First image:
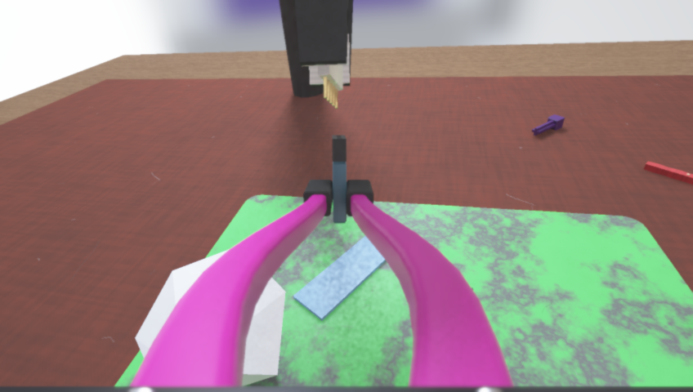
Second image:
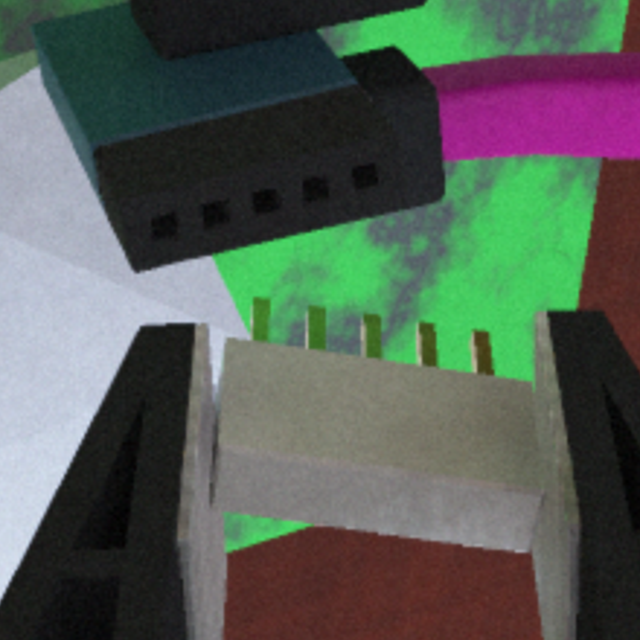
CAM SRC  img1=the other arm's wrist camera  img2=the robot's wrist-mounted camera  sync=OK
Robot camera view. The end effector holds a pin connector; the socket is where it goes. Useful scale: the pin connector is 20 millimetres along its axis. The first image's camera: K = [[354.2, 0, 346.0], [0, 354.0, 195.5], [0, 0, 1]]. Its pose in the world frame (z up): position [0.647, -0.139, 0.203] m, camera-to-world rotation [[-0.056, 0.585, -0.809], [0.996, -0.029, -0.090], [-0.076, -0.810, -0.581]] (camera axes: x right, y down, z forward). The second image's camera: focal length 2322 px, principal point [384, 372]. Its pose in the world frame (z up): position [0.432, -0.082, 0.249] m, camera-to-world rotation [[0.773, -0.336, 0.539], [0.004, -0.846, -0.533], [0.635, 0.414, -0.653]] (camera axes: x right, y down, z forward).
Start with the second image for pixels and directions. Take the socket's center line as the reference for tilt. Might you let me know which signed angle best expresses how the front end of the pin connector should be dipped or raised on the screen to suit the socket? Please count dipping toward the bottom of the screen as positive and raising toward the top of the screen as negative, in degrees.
+2°
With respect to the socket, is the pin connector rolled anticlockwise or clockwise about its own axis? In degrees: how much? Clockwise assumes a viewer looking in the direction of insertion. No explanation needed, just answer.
Clockwise, 17°
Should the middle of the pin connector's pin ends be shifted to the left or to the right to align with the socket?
Left
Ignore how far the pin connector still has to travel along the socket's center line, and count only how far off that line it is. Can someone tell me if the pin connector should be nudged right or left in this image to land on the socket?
It should be nudged left.
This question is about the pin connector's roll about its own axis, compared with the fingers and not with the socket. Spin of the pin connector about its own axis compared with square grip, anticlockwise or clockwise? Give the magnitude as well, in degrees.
Clockwise, 12°
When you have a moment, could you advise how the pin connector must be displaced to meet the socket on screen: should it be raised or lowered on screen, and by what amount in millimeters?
Raised, 3 mm
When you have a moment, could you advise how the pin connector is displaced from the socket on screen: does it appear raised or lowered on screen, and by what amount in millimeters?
Lowered, 3 mm
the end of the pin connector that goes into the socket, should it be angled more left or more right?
left
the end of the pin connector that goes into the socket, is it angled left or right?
right
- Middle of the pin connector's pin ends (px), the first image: [331, 103]
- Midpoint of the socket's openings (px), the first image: [338, 136]
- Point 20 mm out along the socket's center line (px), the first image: [338, 86]
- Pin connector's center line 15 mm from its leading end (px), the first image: [330, 66]
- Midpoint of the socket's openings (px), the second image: [266, 202]
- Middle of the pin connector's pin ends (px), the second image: [370, 321]
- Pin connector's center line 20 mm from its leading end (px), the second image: [376, 502]
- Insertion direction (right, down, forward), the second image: [-0.30, -0.47, 0.83]
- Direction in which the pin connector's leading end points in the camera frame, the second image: [-0.02, -0.52, 0.85]
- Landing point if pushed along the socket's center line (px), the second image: [312, 231]
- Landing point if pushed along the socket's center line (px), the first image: [331, 137]
